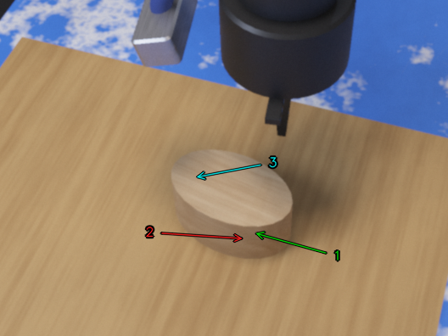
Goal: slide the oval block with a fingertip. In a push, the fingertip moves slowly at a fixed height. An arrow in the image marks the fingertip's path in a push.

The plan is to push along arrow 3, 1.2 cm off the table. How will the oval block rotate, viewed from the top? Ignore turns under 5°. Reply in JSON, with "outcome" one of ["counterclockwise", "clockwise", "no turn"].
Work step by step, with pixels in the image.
The push goes from (260, 164) to (197, 176).
In the image, it goes mostly left.
The center of mass is at (231, 203). Projected to the push's height, it's at (231, 211).
The push's line passes above the center of mass.
Pushing left, above the center of mass, turns it counterclockwise.
Answer: {"outcome": "counterclockwise"}
